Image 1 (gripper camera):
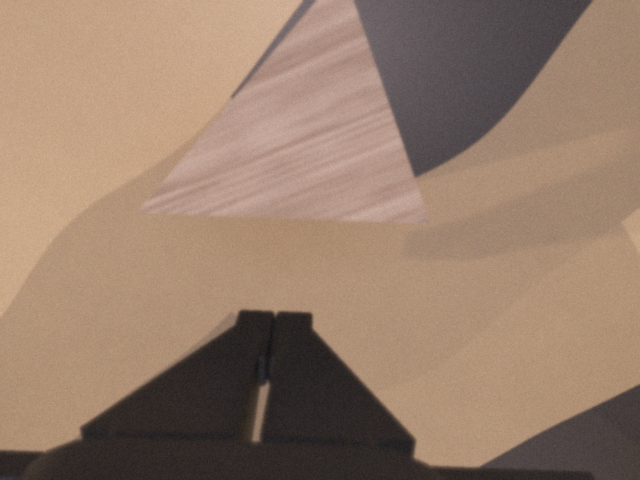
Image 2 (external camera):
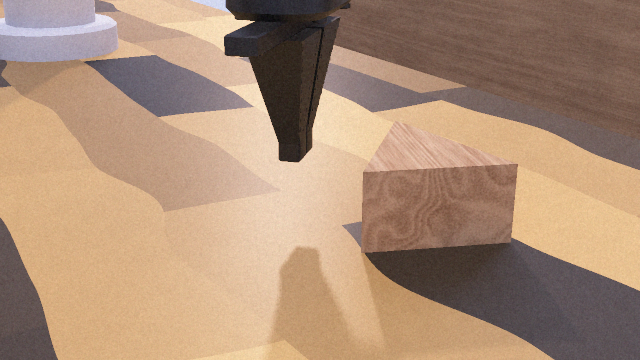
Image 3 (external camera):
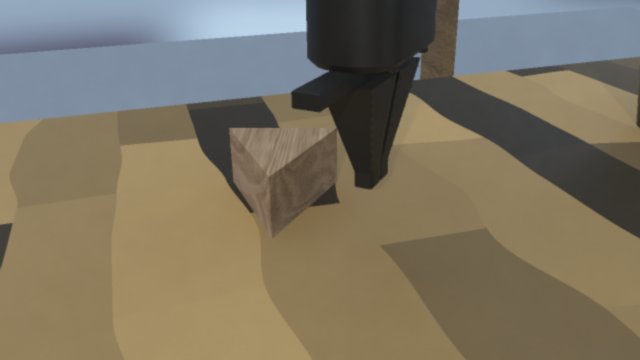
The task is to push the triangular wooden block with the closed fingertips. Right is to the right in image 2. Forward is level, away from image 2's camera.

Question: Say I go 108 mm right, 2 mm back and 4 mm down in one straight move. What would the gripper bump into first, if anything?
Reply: The triangular wooden block
